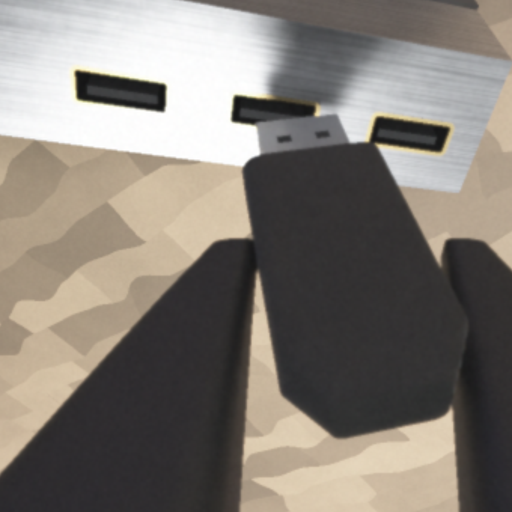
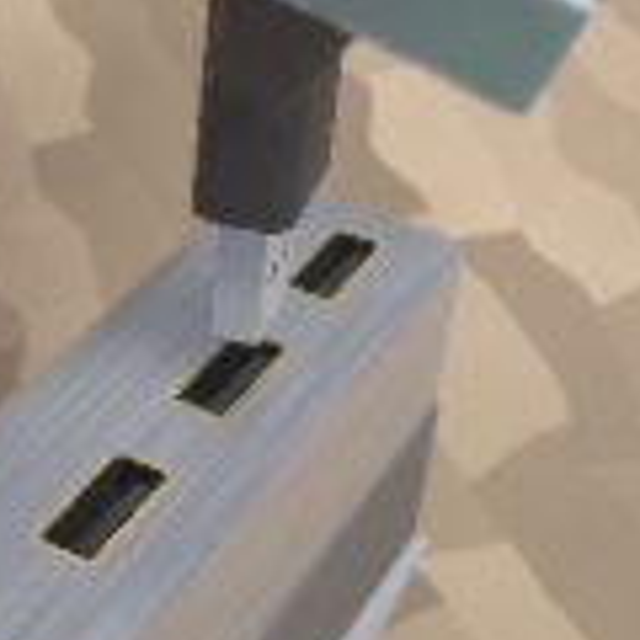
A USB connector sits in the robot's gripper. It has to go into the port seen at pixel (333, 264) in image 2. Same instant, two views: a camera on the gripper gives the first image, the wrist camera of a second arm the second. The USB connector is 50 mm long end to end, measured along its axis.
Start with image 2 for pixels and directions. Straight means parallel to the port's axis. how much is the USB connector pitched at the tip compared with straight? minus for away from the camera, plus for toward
+7°
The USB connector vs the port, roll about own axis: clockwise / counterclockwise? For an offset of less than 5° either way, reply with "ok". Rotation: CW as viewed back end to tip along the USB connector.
counterclockwise
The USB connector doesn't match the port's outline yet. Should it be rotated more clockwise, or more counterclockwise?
It should be rotated more clockwise.
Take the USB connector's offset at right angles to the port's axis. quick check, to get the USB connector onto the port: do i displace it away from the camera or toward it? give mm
away from the camera, 16.6 mm
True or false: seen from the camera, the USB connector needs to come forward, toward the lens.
False
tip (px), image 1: (297, 131)
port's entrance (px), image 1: (409, 134)
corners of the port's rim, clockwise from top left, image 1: (375, 114), (451, 126), (441, 153), (367, 142)
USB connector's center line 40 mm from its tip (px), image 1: (364, 330)
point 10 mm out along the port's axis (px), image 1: (422, 170)
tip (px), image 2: (250, 312)
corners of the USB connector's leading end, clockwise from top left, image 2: (242, 279), (289, 288), (257, 347), (208, 336)
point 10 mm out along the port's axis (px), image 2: (345, 179)
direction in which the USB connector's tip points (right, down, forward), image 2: [-0.11, 0.88, 0.45]
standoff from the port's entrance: 4.5 mm
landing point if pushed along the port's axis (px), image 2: (245, 352)
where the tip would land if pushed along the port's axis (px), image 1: (296, 115)
